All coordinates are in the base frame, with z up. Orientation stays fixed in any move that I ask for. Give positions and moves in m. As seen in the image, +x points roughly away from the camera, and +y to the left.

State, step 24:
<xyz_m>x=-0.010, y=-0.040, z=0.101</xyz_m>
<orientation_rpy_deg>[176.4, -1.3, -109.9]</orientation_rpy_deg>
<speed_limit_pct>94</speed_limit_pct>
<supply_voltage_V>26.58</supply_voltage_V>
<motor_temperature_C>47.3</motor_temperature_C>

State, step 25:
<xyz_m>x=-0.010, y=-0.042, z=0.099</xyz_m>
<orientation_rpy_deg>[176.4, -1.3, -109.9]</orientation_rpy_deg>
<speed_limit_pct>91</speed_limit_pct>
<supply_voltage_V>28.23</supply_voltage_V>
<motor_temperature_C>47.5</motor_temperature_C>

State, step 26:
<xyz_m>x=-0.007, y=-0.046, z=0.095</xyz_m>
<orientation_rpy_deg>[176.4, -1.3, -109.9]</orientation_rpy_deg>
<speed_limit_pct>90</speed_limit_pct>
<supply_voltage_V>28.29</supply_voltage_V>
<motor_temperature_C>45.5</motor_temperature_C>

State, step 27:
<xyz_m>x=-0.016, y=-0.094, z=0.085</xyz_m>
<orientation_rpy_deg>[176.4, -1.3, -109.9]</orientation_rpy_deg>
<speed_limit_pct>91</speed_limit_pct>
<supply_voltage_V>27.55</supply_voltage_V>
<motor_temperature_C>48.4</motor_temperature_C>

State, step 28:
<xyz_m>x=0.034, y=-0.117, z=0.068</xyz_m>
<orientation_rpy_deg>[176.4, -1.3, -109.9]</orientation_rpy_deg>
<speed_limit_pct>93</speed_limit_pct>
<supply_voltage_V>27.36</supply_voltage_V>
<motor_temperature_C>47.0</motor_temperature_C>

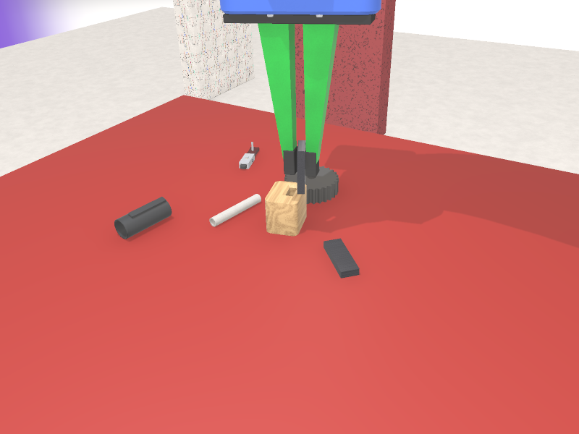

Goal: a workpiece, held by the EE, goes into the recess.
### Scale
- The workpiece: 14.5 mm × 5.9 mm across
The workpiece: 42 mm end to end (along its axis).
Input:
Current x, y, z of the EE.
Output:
x=0.034, y=-0.117, z=0.068

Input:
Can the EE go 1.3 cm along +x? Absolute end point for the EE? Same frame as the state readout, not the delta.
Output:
x=0.047, y=-0.117, z=0.068

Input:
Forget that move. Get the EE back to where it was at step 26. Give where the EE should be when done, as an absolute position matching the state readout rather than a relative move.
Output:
x=-0.007, y=-0.046, z=0.095
